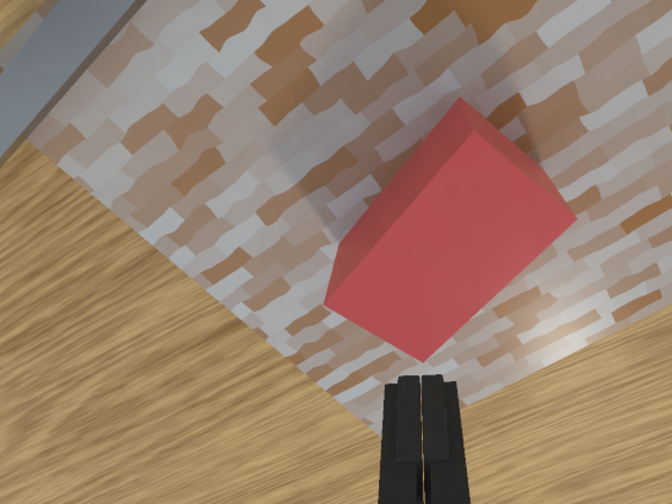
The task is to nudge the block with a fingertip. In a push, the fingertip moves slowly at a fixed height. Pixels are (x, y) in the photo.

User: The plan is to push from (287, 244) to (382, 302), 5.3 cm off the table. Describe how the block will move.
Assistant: It slides, and turns counterclockwise by about 25° (seen from above).
